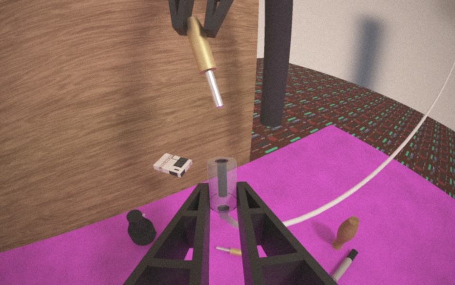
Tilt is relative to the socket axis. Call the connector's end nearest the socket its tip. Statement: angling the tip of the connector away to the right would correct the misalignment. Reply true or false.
false
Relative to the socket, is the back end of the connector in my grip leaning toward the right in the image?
No
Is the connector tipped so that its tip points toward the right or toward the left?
Its tip points toward the right.
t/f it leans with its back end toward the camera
false
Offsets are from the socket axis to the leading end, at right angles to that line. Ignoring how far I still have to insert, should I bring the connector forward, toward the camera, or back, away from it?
I should bring it forward.
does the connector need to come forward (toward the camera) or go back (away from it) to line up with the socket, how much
forward, 3.0 mm
